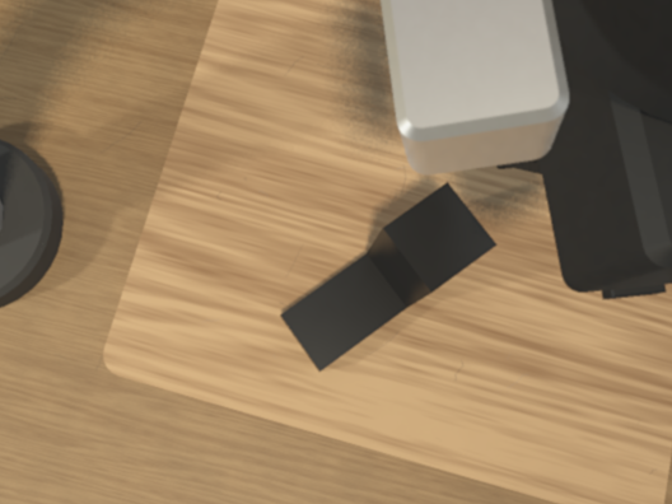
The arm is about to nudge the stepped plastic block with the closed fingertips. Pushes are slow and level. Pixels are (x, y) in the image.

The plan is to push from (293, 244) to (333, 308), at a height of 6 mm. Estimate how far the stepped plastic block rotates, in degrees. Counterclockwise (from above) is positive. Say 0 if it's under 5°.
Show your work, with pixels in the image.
In the image, it goes mostly down.
The center of mass is at (407, 264). Projected to the push's height, it's at (399, 271).
The push's line passes left of the center of mass.
Pushing down, left of the center of mass, turns it counterclockwise.
Answer: 25
